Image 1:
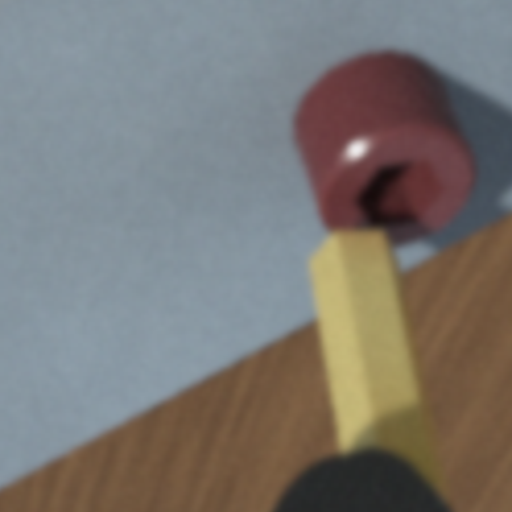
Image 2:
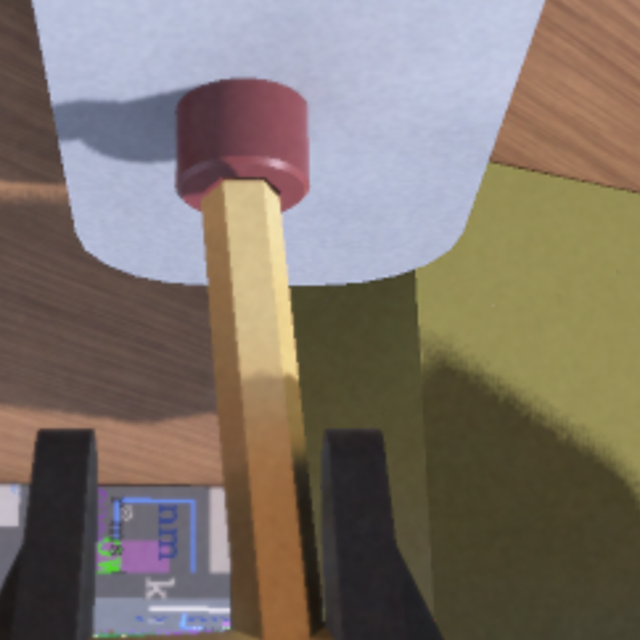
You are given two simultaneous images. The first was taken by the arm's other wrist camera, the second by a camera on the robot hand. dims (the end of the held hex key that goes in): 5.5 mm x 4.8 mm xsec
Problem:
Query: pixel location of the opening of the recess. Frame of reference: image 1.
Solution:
(399, 194)
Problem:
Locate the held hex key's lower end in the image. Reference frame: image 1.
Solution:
(353, 255)
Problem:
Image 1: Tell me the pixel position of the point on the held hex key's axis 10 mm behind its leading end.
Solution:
(378, 384)
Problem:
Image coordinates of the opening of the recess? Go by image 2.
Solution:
(242, 192)
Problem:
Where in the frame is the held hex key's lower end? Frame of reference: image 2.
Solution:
(239, 195)
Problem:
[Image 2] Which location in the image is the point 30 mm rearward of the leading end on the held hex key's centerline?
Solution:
(278, 611)
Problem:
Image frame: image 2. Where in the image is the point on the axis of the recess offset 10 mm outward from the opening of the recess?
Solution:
(243, 319)
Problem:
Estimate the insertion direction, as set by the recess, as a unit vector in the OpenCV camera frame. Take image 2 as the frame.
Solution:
[0.00, -0.93, 0.38]
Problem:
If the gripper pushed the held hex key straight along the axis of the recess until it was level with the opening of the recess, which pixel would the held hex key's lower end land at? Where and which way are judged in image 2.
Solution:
(239, 167)
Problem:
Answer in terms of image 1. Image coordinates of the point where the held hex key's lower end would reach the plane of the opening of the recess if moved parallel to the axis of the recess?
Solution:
(344, 229)
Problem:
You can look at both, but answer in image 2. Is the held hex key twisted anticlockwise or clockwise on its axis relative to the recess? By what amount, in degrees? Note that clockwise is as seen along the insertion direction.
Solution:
clockwise, 4.4°
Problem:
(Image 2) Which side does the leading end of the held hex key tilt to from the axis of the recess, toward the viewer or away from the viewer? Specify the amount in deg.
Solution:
away, 5.0°
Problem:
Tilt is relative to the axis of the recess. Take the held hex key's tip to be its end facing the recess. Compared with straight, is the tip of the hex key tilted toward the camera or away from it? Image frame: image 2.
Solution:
The tip is tilted 5.0° away from the camera.
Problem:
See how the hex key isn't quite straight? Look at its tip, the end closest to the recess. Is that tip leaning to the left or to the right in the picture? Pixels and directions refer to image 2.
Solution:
Left
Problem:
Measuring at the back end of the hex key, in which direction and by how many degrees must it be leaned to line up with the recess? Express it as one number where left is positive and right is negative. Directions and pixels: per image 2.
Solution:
+4.2°
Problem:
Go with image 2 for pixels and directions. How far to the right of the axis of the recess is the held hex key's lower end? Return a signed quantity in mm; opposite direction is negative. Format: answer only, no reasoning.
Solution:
-0.2
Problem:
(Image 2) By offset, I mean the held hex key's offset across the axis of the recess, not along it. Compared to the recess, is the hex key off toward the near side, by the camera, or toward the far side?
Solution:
Toward the near side, 4.0 mm.
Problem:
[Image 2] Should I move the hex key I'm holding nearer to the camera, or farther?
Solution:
I should move it farther.
